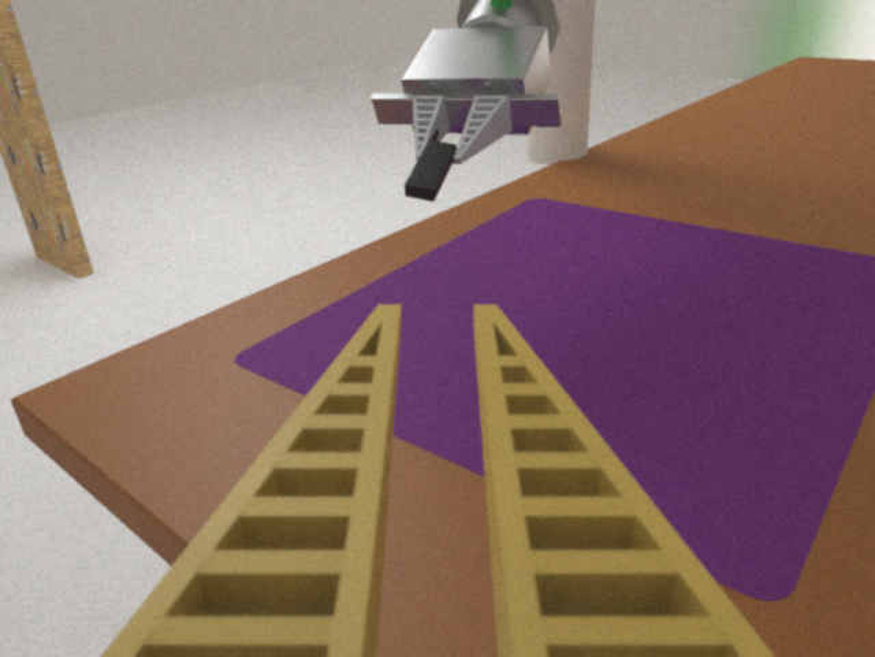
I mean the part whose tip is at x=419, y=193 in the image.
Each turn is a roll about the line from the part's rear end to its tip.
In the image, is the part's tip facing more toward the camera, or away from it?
Toward
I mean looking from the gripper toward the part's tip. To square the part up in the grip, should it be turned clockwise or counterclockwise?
Clockwise
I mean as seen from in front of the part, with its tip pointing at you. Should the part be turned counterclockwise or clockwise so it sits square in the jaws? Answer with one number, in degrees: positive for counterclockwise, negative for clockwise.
10
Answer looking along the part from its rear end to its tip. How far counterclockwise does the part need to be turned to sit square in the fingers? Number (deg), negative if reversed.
-10
